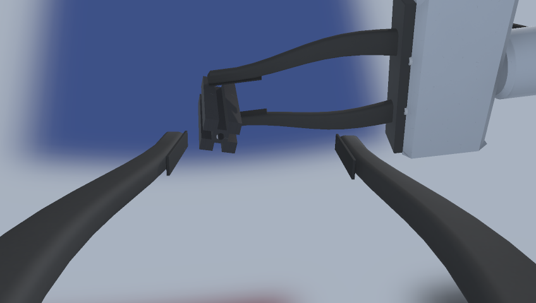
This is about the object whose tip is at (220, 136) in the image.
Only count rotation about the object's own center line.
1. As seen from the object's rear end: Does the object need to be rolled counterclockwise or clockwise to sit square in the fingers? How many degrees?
22° clockwise
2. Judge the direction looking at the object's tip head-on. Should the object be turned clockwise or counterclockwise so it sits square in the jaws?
Counterclockwise
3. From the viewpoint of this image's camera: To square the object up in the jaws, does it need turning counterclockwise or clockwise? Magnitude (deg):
22° counterclockwise
